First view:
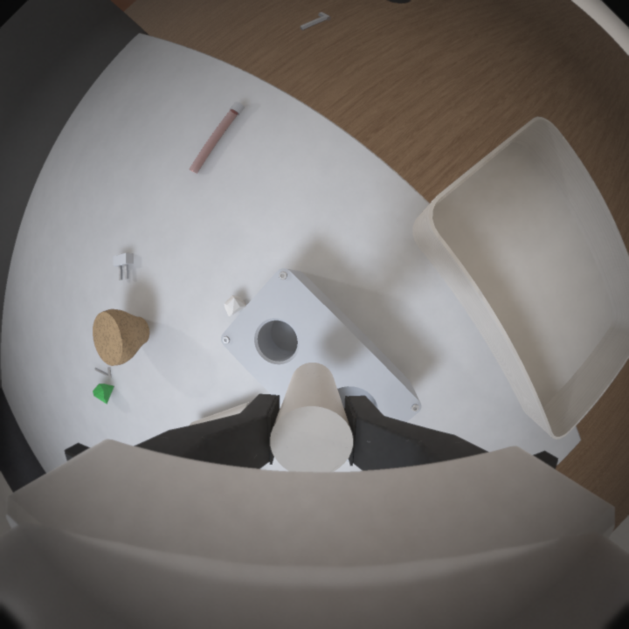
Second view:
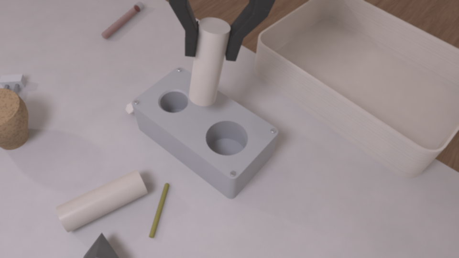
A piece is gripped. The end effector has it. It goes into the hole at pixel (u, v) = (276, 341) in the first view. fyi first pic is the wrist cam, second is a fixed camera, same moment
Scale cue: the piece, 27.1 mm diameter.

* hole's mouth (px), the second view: (174, 100)
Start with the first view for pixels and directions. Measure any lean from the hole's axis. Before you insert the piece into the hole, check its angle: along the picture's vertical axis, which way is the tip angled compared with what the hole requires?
Down
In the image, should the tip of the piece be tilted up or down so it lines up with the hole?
up
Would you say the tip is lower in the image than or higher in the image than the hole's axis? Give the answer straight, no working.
lower
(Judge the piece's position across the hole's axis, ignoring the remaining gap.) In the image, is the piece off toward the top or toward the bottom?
Bottom
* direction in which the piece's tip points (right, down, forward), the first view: [0.00, 0.01, 1.00]
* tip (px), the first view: (312, 383)
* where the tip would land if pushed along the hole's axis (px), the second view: (202, 113)
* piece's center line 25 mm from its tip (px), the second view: (205, 77)
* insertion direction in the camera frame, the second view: [-0.03, 0.59, 0.81]
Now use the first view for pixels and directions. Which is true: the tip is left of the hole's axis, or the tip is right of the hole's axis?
right
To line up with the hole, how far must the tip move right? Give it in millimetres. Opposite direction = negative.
-31
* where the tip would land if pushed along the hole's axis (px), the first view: (318, 370)
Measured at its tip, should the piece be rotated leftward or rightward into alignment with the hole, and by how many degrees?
Rightward, 9°
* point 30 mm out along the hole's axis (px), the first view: (261, 352)
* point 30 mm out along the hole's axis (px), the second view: (171, 81)
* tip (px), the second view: (202, 97)
